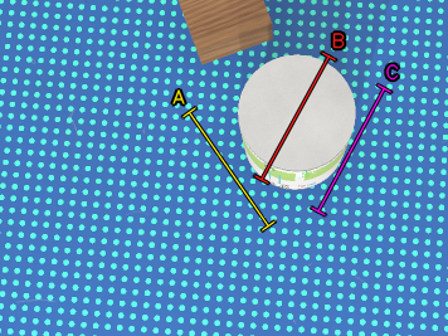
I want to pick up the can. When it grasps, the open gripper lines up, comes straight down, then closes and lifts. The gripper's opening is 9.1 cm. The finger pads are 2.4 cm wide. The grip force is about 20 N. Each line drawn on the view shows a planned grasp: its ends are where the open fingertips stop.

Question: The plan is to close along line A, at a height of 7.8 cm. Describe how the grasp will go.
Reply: The fingers miss it, and close on air.
